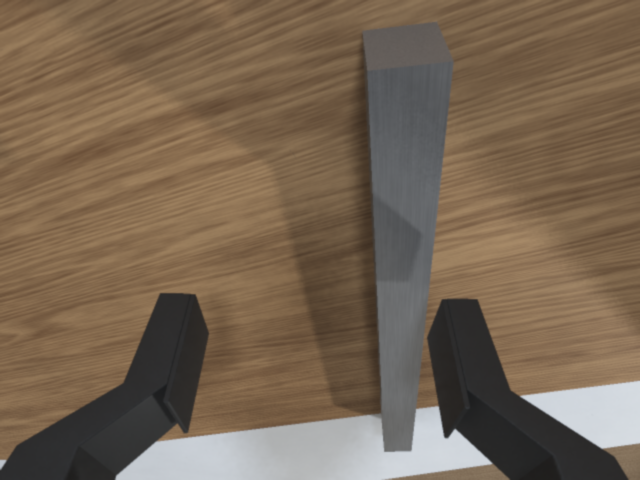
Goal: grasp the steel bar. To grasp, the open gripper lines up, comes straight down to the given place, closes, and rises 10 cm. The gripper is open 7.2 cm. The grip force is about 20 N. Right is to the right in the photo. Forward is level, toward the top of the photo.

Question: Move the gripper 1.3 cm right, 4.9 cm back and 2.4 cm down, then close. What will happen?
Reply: It's held firmly, and lifts cleanly.
